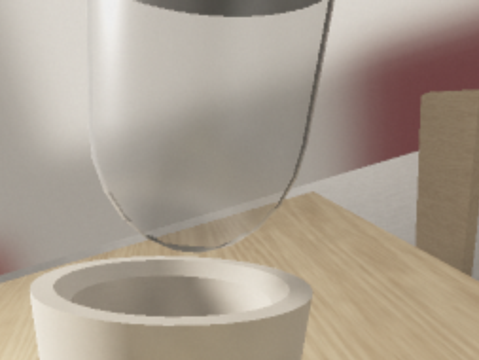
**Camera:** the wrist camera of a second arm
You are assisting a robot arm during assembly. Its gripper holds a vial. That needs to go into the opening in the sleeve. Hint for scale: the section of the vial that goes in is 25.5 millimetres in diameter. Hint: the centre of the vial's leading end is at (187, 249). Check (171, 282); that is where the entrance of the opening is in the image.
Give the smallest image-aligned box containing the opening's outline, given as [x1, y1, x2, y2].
[69, 262, 273, 311]
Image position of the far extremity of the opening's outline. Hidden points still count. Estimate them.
(173, 262)
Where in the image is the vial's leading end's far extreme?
(187, 246)
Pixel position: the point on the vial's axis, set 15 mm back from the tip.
(200, 108)
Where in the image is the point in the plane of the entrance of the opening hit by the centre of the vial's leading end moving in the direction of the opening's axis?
(187, 278)
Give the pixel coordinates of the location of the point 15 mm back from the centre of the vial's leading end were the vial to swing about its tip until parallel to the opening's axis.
(192, 107)
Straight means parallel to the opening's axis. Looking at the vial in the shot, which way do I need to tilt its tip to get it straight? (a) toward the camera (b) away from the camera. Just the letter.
b
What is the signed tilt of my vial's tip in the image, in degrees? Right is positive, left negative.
-4°
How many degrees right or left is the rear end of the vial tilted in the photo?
4° right.
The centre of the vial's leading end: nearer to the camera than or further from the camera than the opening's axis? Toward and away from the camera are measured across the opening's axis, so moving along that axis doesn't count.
further
